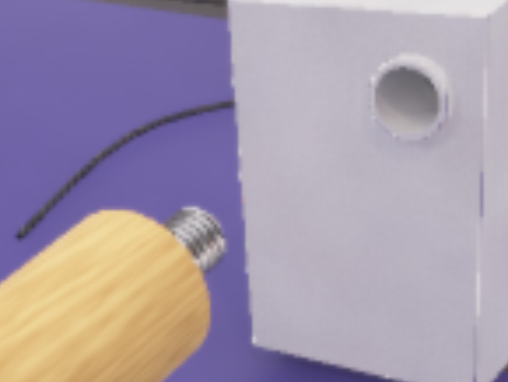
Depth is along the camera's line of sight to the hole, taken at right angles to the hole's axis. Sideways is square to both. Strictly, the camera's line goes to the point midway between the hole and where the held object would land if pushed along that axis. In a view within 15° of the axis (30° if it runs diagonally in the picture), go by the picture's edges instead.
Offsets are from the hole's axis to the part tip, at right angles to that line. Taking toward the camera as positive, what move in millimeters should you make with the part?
3.7 mm
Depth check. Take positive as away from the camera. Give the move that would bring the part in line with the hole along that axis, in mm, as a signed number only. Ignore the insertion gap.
-3.7
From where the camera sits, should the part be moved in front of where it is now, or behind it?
in front
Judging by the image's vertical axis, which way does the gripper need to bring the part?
Down
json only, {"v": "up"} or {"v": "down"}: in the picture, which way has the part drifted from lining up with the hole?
{"v": "up"}
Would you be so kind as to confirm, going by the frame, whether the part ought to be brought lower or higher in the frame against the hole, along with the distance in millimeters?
Lower, 4.3 mm
